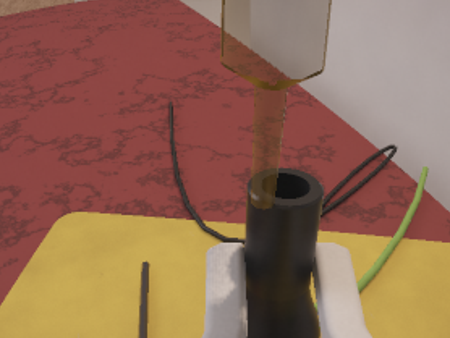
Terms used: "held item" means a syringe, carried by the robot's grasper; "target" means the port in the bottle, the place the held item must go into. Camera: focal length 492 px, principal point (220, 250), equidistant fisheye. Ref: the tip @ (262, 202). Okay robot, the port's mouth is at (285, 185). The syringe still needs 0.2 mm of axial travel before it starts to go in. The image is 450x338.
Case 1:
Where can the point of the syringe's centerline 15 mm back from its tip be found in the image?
(269, 108)

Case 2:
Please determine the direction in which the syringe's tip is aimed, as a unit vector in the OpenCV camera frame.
[-0.02, 0.77, 0.63]

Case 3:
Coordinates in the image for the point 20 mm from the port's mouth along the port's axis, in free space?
(295, 62)

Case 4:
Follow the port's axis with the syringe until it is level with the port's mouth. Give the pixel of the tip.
(262, 203)

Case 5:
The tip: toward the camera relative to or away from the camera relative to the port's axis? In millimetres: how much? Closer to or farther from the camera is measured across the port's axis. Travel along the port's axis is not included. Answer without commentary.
6 mm toward

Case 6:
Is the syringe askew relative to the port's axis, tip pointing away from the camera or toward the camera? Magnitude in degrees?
0 degrees

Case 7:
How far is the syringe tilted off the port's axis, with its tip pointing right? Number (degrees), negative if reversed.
-1

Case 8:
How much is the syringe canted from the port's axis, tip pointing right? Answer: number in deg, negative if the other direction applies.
-1
